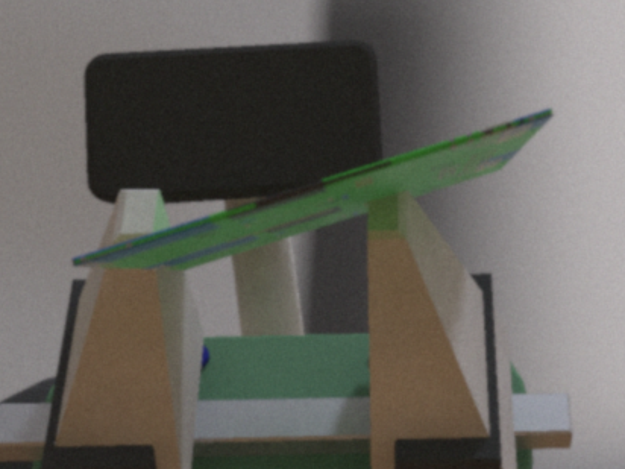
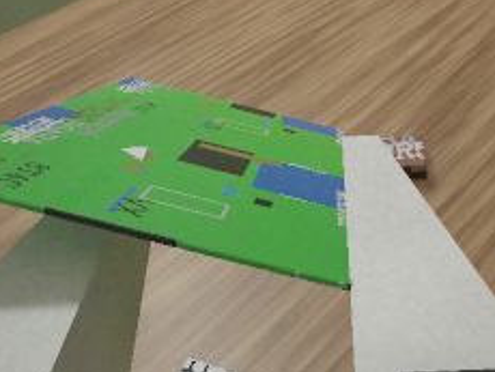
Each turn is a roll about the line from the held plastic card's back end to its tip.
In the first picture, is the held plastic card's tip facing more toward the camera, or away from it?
Toward

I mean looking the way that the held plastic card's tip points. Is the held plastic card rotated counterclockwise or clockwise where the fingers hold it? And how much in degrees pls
17 degrees clockwise

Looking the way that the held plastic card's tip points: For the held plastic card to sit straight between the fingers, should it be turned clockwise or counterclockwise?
Counterclockwise

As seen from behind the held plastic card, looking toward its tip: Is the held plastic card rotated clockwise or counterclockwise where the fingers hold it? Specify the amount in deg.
17 degrees clockwise

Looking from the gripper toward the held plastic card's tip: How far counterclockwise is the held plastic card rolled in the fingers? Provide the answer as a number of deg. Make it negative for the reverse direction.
-17
